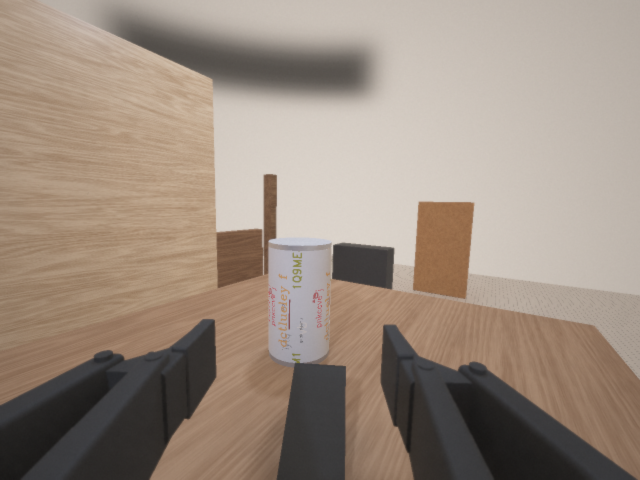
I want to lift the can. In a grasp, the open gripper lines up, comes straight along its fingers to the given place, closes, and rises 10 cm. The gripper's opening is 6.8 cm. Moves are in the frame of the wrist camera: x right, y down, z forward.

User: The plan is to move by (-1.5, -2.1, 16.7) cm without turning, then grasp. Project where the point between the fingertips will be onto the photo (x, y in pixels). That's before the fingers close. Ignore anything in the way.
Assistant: (295, 264)

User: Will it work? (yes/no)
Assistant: no

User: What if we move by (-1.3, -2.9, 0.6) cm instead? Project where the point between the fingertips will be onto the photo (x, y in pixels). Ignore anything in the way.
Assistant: (270, 277)

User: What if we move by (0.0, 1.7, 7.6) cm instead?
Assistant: (306, 331)
